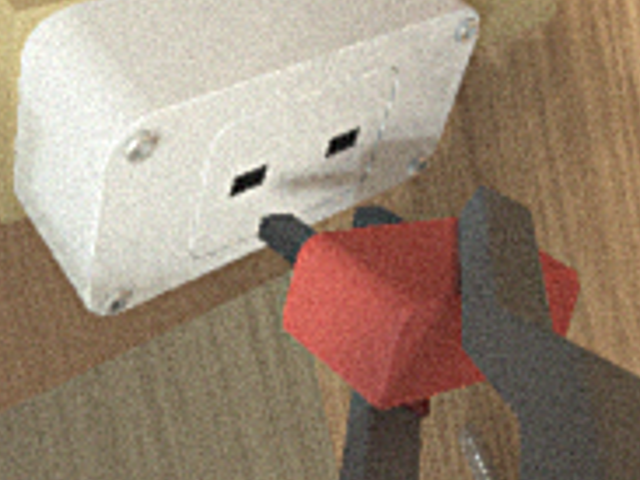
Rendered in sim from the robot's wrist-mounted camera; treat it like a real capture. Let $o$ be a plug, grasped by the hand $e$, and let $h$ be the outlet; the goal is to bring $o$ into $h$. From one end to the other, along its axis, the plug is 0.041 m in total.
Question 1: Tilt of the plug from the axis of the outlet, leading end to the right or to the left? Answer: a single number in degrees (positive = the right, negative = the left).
-11
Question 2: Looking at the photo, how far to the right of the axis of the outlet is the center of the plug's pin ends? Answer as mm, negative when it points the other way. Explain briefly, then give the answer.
Leading end at (319, 218), outlet at (297, 160)
Gap along the axis ≈ 12.6 mm
Pushed straight in, it lands at (279, 171)
Its miss has a component of 20.9 px to the left
Scale that way ≈ 5.48 px/mm
Offset = 20.9 / 5.48 = 3.8 mm
Answer: -3.8
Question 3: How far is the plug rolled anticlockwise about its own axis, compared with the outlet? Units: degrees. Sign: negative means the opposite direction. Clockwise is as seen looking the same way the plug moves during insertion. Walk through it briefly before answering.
Across its leading end, its midline runs from (317, 229) to (322, 208)
Matched to the outlet, that would run from (319, 228) to (319, 209)
So it's rolled about 18° clockwise
Answer: -18
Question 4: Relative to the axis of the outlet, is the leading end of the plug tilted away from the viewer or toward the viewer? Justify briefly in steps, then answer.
If it were straight, the plug would be seen about 64° from end-on
It's seen about 49° from end-on
Its back end leans 64 - 49 = 15° toward the viewer, so its leading end points away from the viewer
Answer: Away
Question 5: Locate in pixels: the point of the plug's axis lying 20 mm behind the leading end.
(395, 271)
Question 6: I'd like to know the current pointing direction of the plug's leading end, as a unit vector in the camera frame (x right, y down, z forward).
[-0.65, -0.27, 0.71]
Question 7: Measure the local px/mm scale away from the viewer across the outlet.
2.7
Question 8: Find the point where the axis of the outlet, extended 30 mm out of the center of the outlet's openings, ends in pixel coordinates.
(399, 276)
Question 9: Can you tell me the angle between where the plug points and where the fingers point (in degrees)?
45
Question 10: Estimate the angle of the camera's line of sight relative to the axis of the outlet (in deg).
61
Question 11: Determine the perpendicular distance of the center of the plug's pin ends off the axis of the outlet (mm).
4.1
